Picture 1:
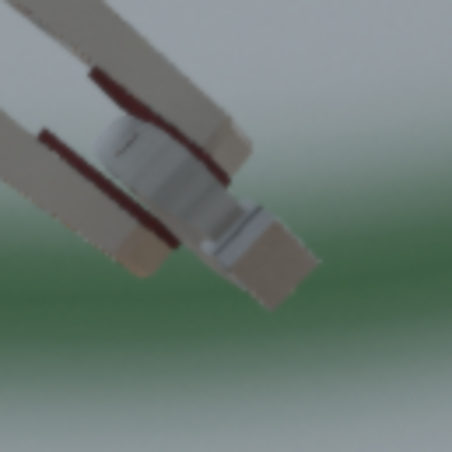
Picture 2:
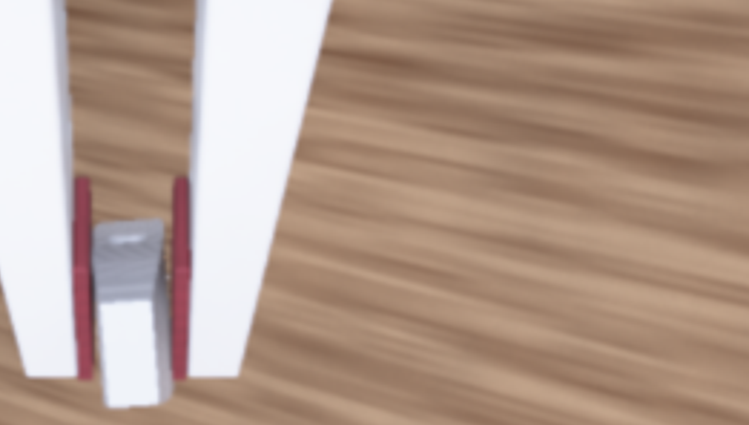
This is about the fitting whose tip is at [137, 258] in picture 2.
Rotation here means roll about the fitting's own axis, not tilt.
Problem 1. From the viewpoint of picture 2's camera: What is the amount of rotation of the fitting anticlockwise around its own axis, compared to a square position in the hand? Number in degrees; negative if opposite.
4

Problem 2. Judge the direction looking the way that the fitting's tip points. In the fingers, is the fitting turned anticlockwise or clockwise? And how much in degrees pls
Anticlockwise, 4 deg

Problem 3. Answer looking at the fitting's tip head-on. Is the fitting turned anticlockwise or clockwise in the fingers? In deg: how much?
Clockwise, 4 deg
